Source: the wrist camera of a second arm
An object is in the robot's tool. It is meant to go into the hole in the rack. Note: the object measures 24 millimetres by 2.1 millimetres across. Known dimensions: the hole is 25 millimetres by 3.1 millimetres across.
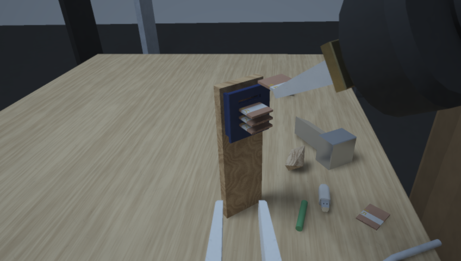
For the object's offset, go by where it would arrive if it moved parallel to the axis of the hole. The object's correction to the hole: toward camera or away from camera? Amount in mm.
Away from camera, 17 mm.
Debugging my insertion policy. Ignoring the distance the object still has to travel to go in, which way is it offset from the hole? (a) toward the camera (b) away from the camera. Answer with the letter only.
a
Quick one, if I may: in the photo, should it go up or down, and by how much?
Down, 23 mm
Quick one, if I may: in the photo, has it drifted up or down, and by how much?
Up, 23 mm
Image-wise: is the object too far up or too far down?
Too far up
